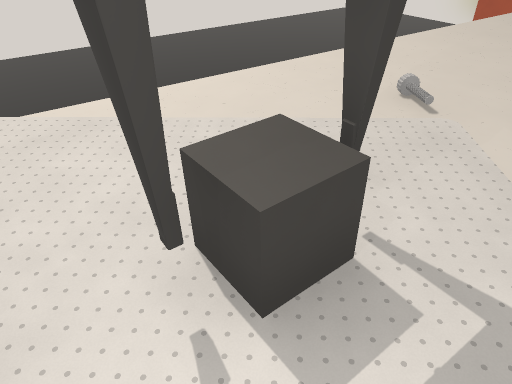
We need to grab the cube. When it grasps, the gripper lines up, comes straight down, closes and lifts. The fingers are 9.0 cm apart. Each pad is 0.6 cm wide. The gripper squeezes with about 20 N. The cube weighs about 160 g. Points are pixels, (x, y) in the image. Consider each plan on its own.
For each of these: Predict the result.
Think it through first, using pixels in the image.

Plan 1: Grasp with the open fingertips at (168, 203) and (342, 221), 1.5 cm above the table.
Way in: a finger hits the cube at (354, 151).
Answer: A finger hits the cube on the way in.

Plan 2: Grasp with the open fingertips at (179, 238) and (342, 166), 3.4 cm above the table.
Way in: clear.
The fingers overlap it by 2.3 cm from their tips.
Width at the pads: 5.6 cm
Once gripped, the pads press on it head-on.
Weight: about 160 g
Center of mass: (272, 206), 0.1 cm horizontally from the middle of where it's gripped
The pads can hold that.
Answer: It's held firmly, and lifts cleanly.

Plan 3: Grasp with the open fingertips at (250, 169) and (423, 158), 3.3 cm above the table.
Way in: a finger hits the cube at (236, 130).
Answer: A finger hits the cube on the way in.

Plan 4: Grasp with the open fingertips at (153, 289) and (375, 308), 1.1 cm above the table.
Way in: clear.
The fingers overlap it by 4.6 cm from their tips.
They meet a corner or a slope.
That's too steep for friction to hold.
Answer: It slips out as the fingers close.

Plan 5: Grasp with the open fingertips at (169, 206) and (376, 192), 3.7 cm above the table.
Way in: clear.
The fingers overlap it by 2.0 cm from their tips.
Width at the pads: 7.0 cm
Once gripped, the pads press on it about 15° from head-on.
Weight: about 160 g
Center of mass: (272, 206), 0.8 cm horizontally from the middle of where it's gripped
The pads can hold that.
Answer: It's held firmly, and lifts cleanly.

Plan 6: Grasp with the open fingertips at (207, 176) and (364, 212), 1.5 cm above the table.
Way in: clear.
The fingers overlap it by 4.2 cm from their tips.
They meet a corner or a slope.
That's too steep for friction to hold.
Answer: It slips out as the fingers close.

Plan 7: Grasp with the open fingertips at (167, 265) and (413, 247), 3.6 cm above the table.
Way in: clear.
The fingers overlap it by 2.1 cm from their tips.
They meet a corner or a slope.
That's too steep for friction to hold.
Answer: It slips out as the fingers close.

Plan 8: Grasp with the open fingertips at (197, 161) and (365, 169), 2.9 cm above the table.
Way in: clear.
The fingers overlap it by 2.8 cm from their tips.
They meet a corner or a slope.
That's too steep for friction to hold.
Answer: It slips out as the fingers close.
